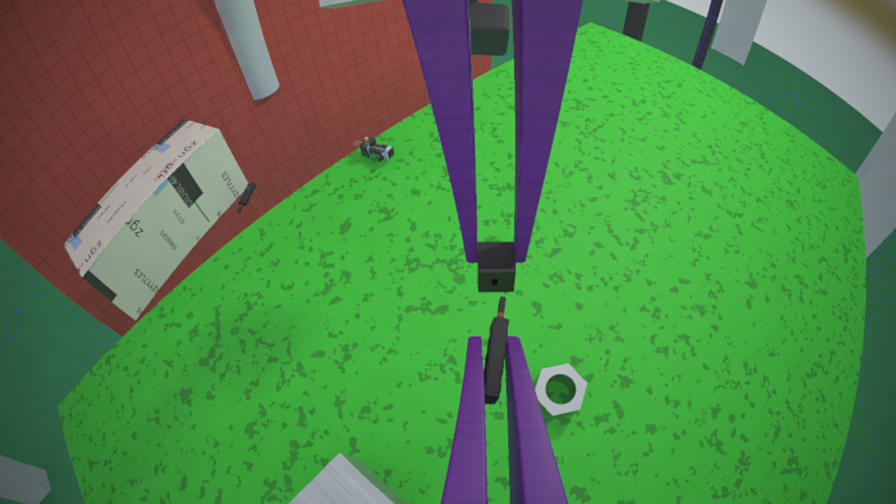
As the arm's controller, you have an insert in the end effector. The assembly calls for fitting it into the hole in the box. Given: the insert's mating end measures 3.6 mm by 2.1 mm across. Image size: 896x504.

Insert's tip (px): [502, 298]
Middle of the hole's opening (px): [494, 282]
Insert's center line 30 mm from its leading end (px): [492, 372]
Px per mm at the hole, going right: 2.5
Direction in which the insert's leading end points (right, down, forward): [0.19, -0.76, 0.62]
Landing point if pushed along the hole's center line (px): [501, 277]

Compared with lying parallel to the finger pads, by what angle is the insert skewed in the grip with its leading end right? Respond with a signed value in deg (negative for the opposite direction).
9

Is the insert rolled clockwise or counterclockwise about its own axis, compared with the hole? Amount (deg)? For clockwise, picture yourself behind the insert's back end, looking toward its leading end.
Unclear from this view: somewhere between 21° clockwise and 20° counterclockwise. A closer look or another angle would help.

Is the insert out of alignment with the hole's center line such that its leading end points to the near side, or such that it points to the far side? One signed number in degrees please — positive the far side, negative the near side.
-3

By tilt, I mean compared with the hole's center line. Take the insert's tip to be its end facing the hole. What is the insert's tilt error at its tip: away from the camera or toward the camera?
The tip is off by 3° toward the camera.

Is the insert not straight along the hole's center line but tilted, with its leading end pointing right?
Yes

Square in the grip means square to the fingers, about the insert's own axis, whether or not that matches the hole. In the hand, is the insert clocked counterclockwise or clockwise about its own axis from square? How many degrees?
Unclear from this view: probably between 30° clockwise and 11° counterclockwise. A closer look or another angle would help.

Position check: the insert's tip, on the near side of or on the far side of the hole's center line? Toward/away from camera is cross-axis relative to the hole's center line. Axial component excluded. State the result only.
Near side

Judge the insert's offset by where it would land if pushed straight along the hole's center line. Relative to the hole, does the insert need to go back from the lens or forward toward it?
Back from the lens, 2.9 mm.
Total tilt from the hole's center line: 8°
